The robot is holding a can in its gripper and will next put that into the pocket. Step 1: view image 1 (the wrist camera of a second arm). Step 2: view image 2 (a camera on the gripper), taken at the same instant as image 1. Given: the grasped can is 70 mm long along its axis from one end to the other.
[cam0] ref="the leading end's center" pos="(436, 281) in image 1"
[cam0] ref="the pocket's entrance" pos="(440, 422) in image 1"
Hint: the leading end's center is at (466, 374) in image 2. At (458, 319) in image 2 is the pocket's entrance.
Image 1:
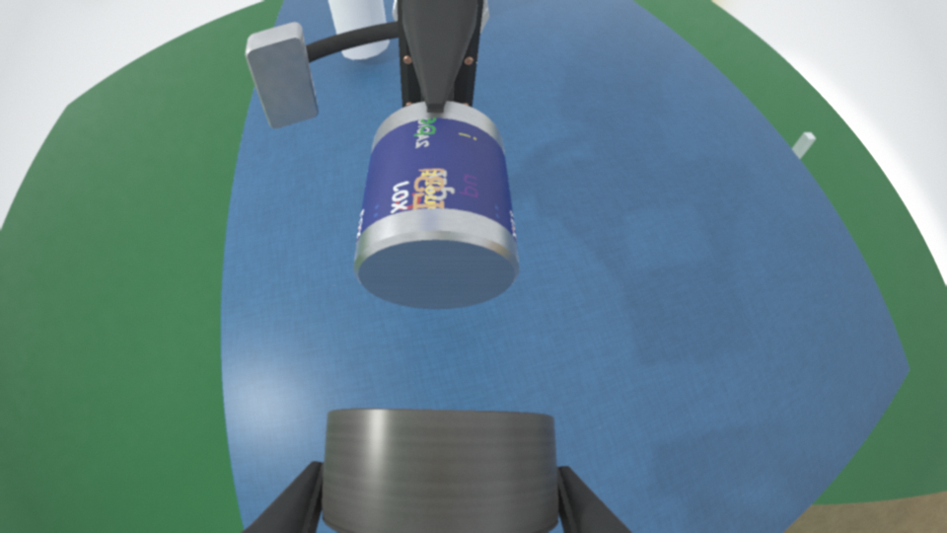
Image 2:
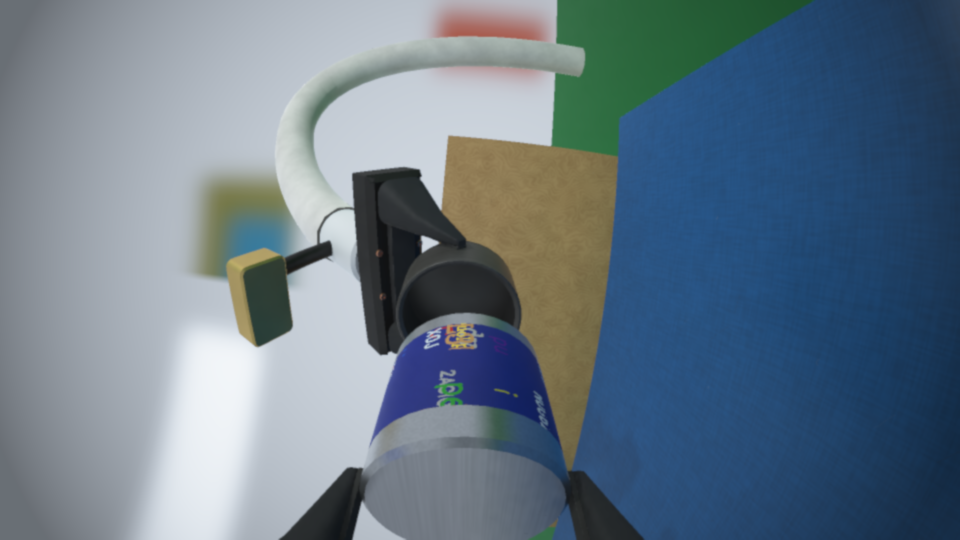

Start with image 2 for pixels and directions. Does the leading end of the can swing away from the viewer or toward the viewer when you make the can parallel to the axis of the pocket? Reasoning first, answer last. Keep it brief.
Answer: If it were straight, the can would be seen about 39° from end-on
It's seen about 37° from end-on
Its back end leans 39 - 37 = 2° toward the viewer, so its leading end points away from the viewer
Answer: toward

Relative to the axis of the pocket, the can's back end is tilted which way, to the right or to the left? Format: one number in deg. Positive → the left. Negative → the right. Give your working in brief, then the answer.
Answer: Leading end at (466, 374)
50 mm back along its center line: (465, 462)
If it were straight, that would be at (469, 465)
The difference has a component of 3.5 px to the left
At about 3.02 px/mm, that's 3.5 / 3.02 = 1.2 mm
Its back end leans asin(1.2 / 50) = 1° that way, so its leading end points to the right
Answer: 1

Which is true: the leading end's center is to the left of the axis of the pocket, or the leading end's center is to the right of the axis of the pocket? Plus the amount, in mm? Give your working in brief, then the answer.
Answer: Leading end at (466, 374), pocket at (458, 319)
Gap along the axis ≈ 52.6 mm
Pushed straight in, it lands at (465, 315)
Its miss has a component of 6.7 px to the right
Scale that way ≈ 1.78 px/mm
Offset = 6.7 / 1.78 = 3.8 mm
Answer: right, 3.8 mm

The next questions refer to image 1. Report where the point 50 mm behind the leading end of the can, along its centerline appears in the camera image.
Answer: (437, 180)

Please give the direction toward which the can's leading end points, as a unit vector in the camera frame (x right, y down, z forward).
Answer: [0.04, 0.87, -0.48]

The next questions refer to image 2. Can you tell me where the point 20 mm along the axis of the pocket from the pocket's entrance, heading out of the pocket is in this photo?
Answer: (458, 338)

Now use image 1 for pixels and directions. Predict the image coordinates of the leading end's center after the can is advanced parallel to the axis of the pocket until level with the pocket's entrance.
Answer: (432, 423)
